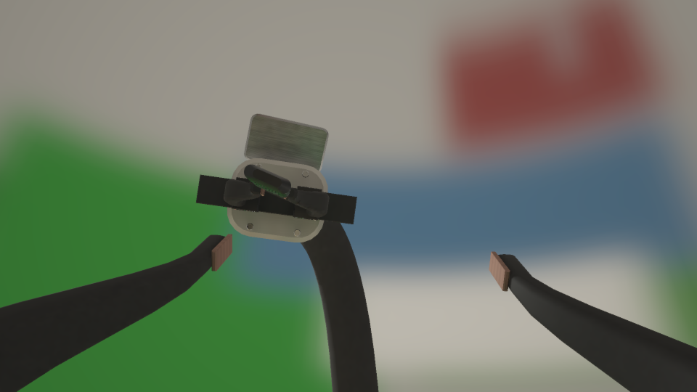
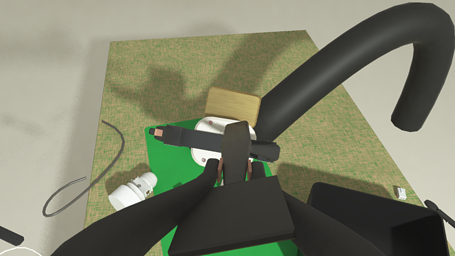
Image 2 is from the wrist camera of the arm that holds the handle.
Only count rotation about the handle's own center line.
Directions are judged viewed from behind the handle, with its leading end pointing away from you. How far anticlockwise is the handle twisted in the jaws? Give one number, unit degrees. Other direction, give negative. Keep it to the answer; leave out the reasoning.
16
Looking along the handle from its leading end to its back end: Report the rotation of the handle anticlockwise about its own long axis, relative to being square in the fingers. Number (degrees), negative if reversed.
-16
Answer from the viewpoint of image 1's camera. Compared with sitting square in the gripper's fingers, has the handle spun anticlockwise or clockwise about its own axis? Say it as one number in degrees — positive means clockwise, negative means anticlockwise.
16
